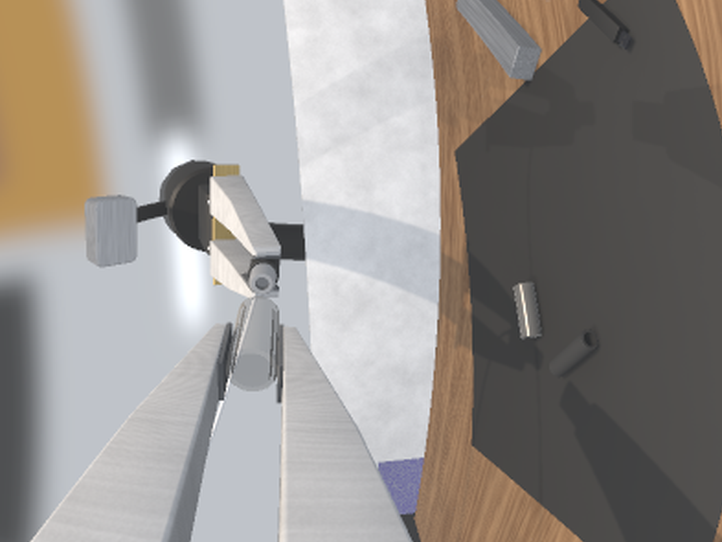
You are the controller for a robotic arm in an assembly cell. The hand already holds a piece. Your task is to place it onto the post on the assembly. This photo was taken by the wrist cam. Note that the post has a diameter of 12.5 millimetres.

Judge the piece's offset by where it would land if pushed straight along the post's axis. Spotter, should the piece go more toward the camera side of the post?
Yes
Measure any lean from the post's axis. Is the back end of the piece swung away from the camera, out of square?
Yes
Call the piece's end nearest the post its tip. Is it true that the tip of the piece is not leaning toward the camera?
No
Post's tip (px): [262, 283]
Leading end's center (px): [258, 314]
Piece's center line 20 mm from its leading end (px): [255, 339]
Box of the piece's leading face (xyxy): [238, 295, 279, 332]
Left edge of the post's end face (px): [251, 282]
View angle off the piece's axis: 27°
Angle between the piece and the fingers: 0°
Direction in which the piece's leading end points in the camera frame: [0.06, -0.43, 0.90]
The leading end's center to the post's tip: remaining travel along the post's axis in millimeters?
Can't tell exactly at this size: probably 12 to 34 mm. A closer look would settle it.
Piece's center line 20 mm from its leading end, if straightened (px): [255, 335]
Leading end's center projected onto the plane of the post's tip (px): [262, 290]
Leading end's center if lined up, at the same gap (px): [258, 307]
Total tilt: 5°
